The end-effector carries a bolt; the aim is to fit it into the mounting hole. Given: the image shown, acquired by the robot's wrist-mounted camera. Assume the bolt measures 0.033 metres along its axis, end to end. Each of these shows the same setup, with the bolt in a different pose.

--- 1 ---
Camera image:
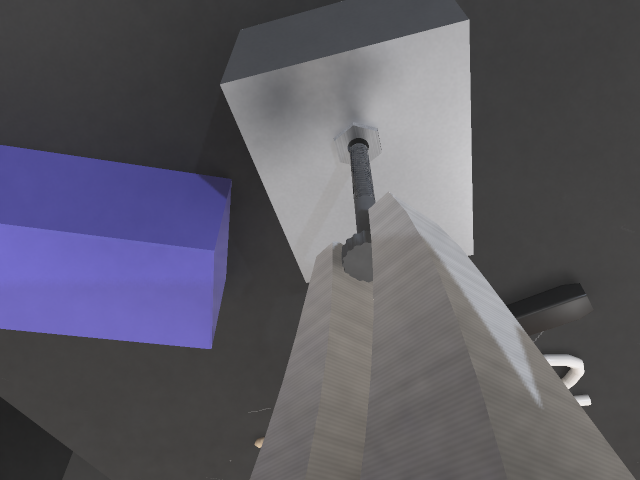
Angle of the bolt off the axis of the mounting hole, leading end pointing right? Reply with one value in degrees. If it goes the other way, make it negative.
0
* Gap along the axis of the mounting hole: 1.4 mm

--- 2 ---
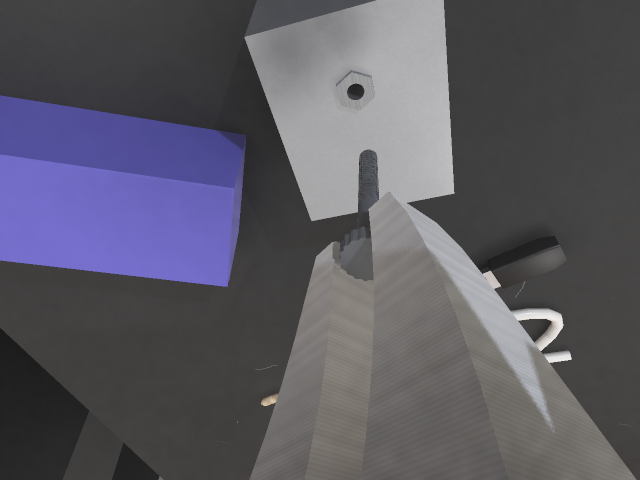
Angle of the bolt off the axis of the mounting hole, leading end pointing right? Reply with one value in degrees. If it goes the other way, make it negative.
4
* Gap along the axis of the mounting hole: 29.5 mm

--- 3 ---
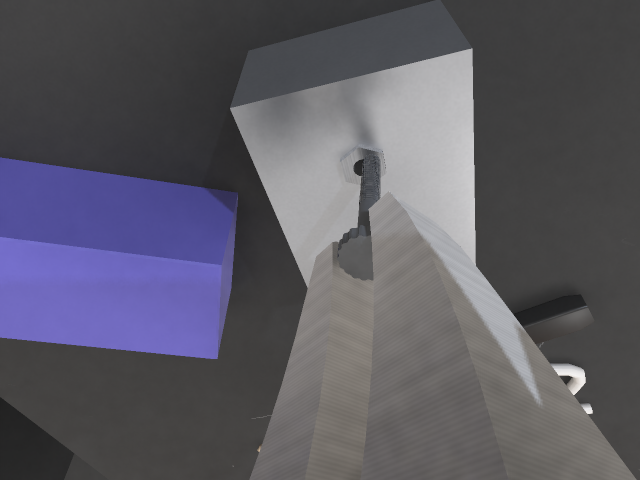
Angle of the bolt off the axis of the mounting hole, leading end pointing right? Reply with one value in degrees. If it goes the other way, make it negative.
5
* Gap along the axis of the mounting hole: 0.4 mm

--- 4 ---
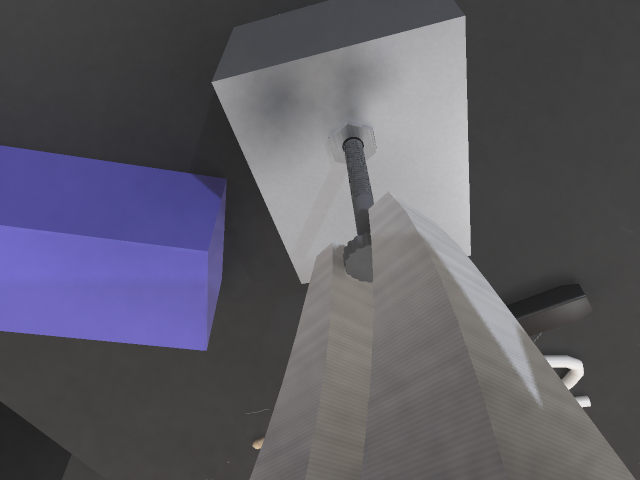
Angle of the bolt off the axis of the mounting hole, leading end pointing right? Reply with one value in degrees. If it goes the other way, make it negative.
-2
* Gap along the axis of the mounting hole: 0.3 mm
